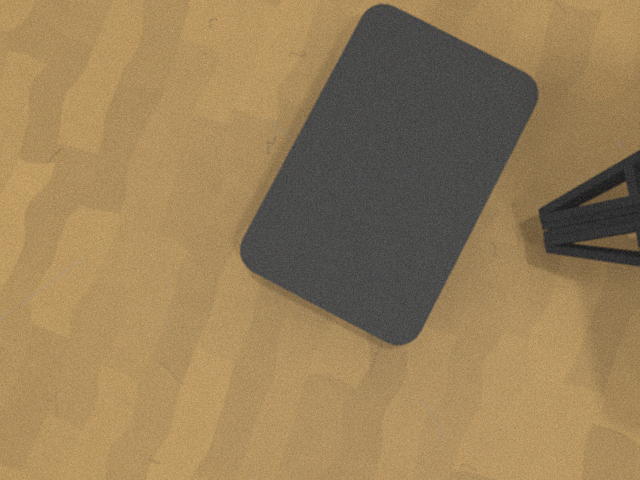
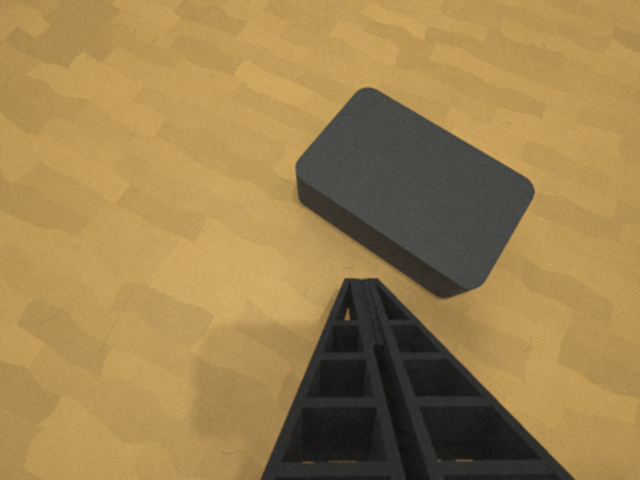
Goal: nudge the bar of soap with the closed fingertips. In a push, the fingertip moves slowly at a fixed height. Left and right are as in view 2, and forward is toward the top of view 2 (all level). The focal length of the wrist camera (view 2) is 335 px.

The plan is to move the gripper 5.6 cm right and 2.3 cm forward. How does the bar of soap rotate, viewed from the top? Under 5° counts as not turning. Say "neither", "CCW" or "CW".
CCW

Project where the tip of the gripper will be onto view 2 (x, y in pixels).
(500, 231)

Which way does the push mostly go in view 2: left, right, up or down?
right

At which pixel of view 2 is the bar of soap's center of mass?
(406, 191)

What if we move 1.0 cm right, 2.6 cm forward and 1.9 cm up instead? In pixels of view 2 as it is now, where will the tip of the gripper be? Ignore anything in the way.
(393, 203)
